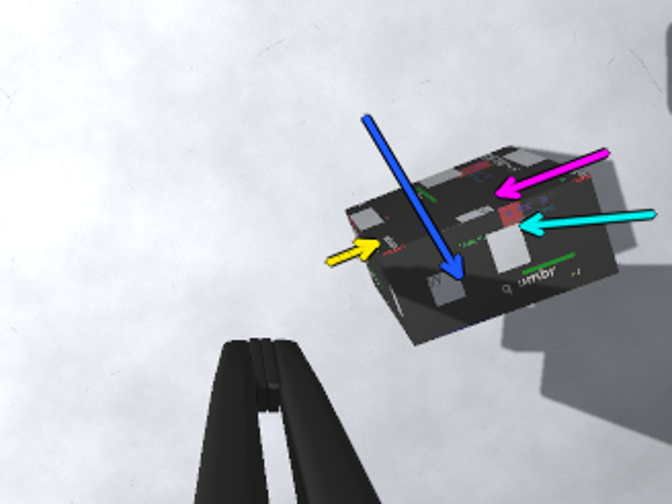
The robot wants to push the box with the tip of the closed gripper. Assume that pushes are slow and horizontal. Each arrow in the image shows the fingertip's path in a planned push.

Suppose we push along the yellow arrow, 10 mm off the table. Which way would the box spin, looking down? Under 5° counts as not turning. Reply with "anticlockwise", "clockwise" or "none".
none
